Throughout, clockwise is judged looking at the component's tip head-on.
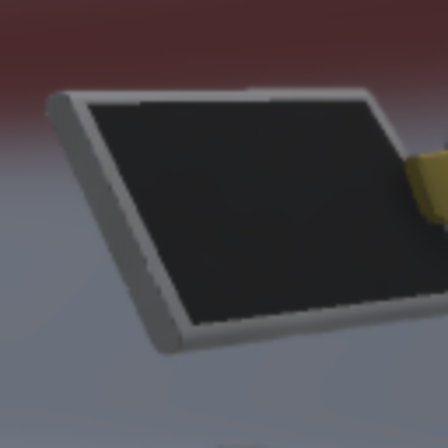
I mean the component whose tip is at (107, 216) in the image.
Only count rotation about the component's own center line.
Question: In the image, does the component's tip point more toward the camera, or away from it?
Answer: toward
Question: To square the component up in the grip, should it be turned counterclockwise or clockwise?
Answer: clockwise
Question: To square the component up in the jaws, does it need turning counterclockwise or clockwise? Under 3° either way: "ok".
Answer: clockwise
